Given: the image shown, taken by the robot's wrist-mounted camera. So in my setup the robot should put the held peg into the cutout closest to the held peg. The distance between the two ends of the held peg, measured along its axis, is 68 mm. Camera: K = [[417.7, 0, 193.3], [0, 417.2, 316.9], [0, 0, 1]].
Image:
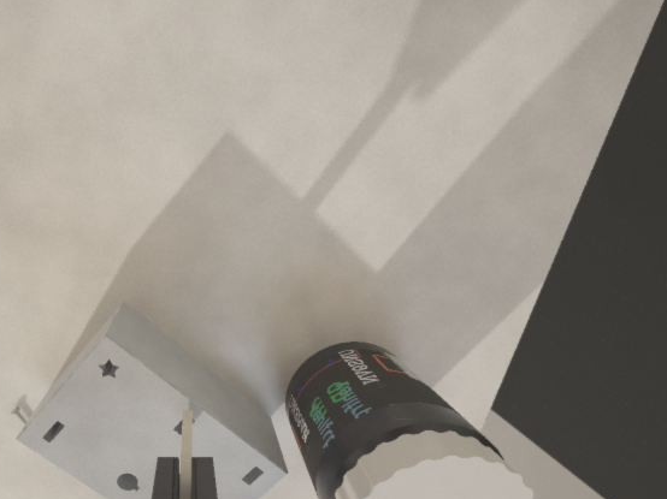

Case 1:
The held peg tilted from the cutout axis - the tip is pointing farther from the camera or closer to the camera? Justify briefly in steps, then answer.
If it were straight, the held peg would be seen about 32° from end-on
It's seen about 36° from end-on
Its rear end leans 36 - 32 = 4° farther from the camera, so its tip points closer to the camera
So: Closer
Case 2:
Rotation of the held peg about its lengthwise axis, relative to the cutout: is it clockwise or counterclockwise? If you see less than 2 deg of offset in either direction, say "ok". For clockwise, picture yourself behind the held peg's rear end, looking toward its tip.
Counterclockwise
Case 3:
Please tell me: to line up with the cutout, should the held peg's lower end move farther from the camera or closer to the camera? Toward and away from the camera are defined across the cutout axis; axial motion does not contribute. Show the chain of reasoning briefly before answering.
Tip at [187, 418], cutout at [184, 425]
Gap along the axis ≈ 1.6 mm
Pushed straight in, it lands at [187, 416]
Its miss has a component of 9.0 px closer to the camera
Scale that way ≈ 2.29 px/mm
Offset = 9.0 / 2.29 = 3.9 mm
So: Farther
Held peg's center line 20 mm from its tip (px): [186, 455]
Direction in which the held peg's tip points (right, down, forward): [0.00, -0.38, 0.93]
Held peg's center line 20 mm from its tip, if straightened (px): [186, 452]
